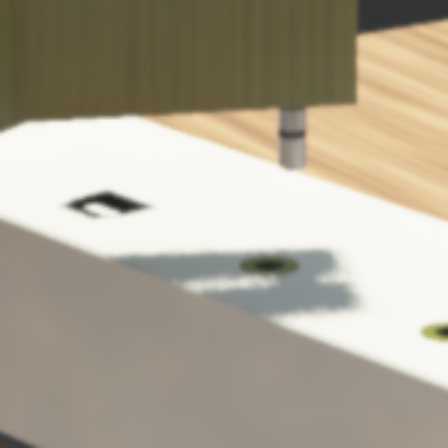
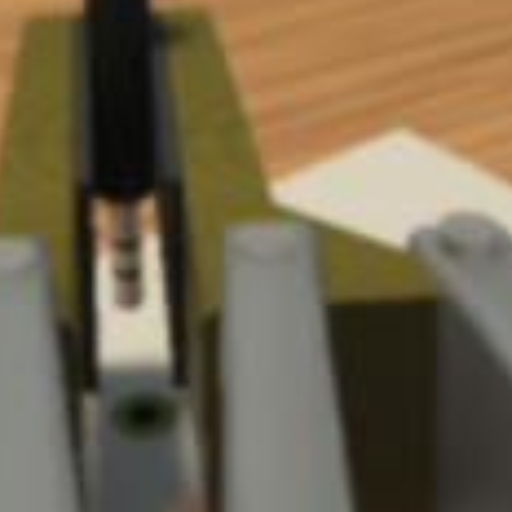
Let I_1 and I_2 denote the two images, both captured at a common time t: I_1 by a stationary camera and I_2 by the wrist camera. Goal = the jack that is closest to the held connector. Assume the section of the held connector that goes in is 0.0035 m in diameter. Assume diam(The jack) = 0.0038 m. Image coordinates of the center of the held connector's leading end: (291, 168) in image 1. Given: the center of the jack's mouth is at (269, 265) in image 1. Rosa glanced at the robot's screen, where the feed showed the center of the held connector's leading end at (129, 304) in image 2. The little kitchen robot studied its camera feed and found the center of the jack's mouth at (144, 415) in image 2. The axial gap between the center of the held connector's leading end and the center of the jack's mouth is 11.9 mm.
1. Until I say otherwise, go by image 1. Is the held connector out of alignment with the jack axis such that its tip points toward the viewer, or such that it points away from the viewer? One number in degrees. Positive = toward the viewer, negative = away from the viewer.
0
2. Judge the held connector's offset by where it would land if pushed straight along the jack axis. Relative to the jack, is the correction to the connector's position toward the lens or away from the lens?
Toward the lens
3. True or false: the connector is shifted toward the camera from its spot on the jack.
False
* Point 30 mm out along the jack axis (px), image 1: (269, 26)
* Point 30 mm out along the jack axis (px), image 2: (135, 166)
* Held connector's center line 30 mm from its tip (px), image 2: (119, 48)
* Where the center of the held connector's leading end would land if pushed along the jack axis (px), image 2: (132, 398)
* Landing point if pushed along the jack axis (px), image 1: (291, 261)
